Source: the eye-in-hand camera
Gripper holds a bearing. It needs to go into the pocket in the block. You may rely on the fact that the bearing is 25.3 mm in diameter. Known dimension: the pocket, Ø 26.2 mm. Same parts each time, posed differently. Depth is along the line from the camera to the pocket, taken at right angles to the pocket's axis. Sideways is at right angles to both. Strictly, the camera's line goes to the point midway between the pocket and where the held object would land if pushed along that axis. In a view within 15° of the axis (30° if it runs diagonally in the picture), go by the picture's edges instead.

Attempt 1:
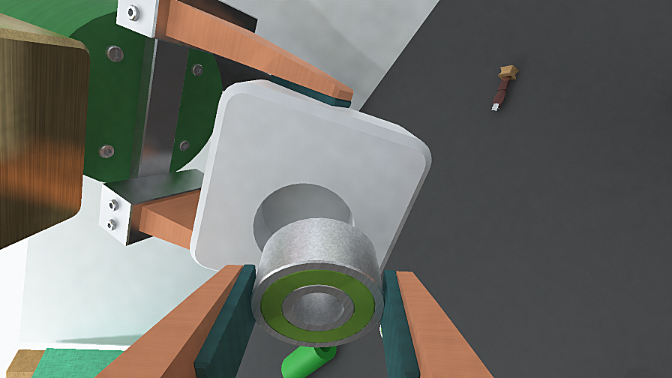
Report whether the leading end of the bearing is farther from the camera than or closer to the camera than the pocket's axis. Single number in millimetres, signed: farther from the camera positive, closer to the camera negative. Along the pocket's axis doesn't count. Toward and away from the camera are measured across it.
0.8
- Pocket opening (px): (304, 230)

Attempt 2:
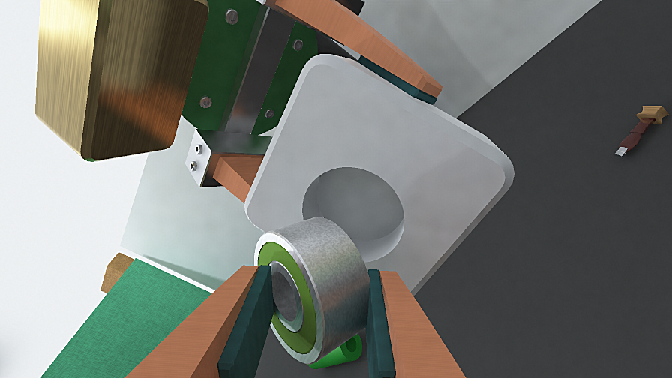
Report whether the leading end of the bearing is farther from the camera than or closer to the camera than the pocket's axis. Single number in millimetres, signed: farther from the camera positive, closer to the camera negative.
7.3
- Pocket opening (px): (351, 217)

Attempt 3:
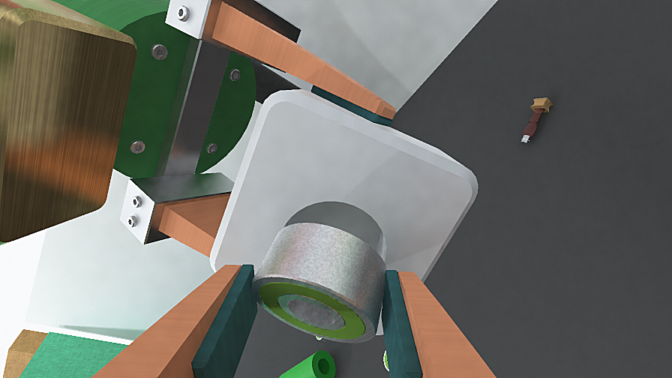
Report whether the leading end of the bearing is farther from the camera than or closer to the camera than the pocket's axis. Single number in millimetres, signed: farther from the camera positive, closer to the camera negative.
-2.0
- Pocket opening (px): (332, 251)

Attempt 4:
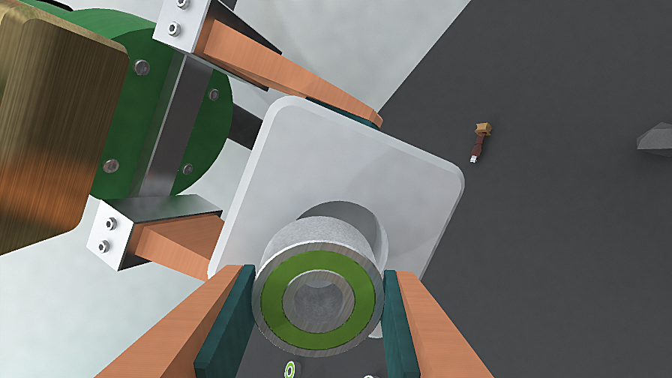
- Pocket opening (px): (336, 252)

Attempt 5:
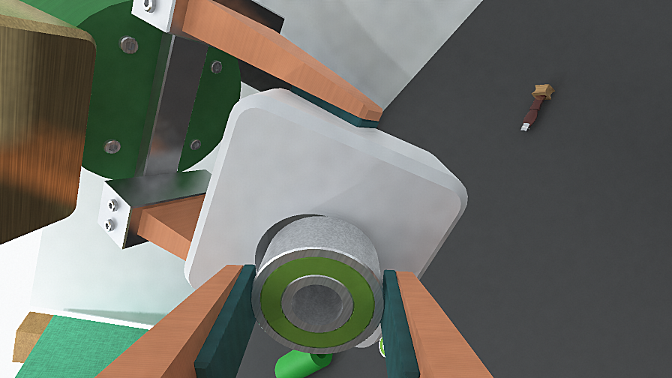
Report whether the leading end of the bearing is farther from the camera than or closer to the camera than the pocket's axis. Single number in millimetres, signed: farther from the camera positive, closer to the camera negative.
-1.0
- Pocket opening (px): (311, 265)

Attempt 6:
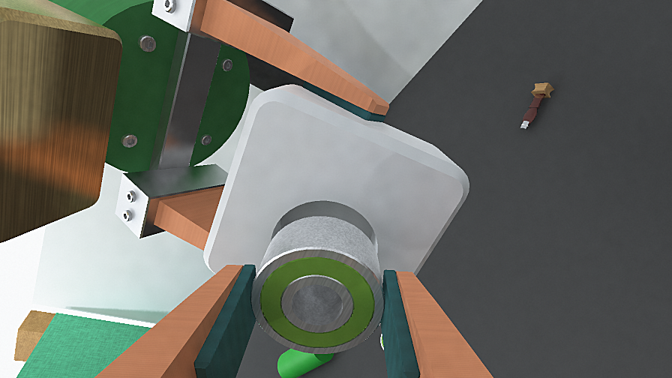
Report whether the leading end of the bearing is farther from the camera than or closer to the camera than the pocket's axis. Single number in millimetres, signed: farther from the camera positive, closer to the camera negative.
0.0
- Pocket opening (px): (323, 249)

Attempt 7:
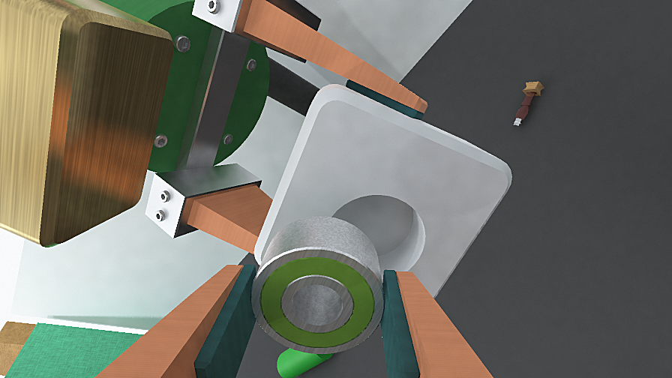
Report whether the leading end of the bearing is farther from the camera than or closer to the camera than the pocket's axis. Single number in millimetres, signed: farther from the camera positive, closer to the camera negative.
-1.5
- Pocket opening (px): (374, 241)

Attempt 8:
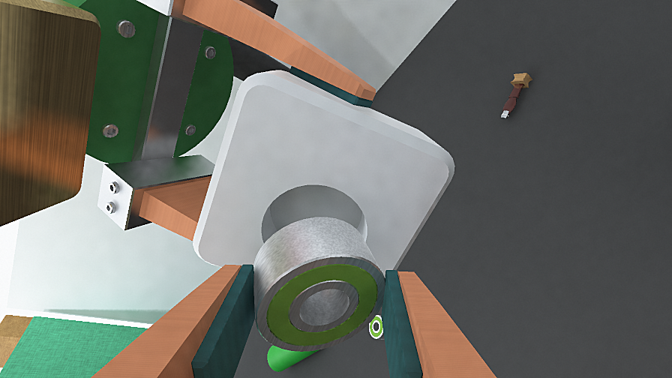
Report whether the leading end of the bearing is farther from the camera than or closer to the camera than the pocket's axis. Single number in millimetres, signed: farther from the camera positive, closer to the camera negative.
2.1
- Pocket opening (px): (314, 233)
